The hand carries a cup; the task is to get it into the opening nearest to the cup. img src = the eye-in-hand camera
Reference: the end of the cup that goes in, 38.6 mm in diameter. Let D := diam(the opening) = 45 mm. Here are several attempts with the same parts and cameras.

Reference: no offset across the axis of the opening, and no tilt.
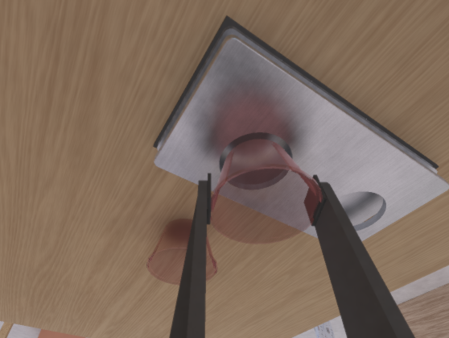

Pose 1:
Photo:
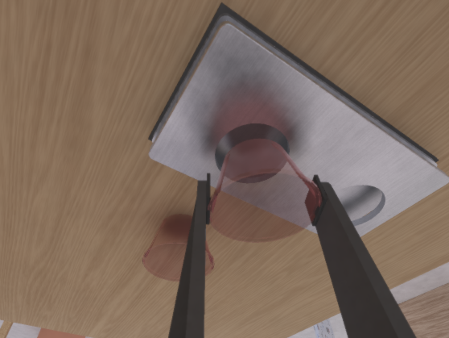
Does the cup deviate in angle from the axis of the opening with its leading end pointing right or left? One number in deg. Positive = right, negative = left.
0
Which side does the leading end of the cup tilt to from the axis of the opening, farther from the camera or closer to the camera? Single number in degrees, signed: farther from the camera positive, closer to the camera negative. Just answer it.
-4
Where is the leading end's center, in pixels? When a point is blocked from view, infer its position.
(254, 164)
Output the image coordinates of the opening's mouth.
(251, 156)
